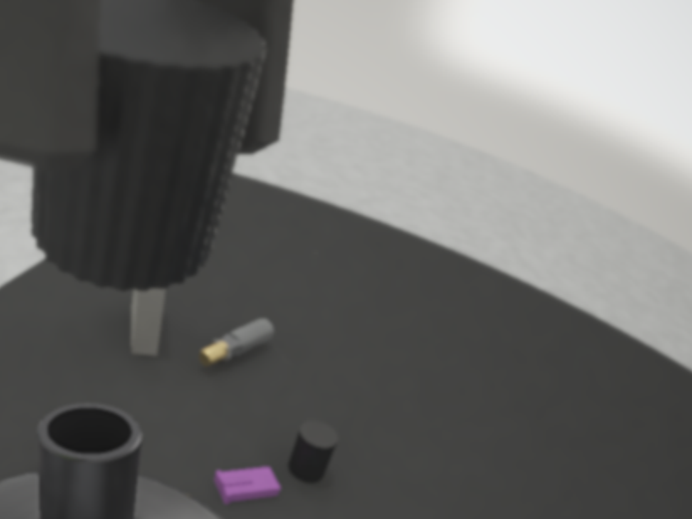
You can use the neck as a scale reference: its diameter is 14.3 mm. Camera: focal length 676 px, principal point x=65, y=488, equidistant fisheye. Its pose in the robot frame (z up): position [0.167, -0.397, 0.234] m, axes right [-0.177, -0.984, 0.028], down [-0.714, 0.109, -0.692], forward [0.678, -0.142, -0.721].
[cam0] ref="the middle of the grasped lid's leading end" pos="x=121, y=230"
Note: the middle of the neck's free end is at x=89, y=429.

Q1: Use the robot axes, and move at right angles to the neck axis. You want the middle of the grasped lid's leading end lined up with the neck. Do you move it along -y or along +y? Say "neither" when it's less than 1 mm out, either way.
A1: +y
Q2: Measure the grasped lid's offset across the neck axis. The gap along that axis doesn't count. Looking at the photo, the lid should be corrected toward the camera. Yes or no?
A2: No
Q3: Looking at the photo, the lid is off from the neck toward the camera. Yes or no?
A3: Yes
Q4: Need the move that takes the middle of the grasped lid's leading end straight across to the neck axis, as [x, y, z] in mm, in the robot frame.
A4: [3.6, 2.2, -0.5]
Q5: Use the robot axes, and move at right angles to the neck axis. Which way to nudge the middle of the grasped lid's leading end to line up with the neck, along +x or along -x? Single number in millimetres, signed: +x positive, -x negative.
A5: 3.6
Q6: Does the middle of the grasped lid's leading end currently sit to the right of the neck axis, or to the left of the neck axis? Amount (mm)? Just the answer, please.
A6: 3.0 mm right
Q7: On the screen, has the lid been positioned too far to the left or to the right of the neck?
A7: It has been positioned too far to the right.
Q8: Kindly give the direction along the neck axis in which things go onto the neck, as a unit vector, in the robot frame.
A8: [-0.13, 0.00, -0.99]
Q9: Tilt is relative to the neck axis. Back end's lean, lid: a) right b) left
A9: a
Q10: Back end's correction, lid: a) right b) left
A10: b
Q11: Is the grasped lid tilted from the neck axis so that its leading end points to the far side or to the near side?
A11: far side
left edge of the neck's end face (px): x=37, y=427
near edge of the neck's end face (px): x=87, y=460
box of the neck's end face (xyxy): [37, 402, 141, 460]
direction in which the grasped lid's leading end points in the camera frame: [-0.06, 0.50, 0.86]
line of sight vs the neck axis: 56.4°
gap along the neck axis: 29.1 mm
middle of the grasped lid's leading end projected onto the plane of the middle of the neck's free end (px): x=111, y=443
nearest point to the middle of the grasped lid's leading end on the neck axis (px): x=95, y=222
